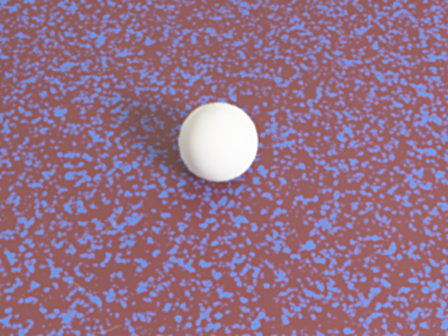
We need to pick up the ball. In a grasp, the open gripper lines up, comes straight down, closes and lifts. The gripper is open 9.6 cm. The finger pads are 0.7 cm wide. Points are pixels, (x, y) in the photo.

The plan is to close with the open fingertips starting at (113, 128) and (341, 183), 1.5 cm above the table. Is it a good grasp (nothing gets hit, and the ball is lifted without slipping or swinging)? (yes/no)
yes
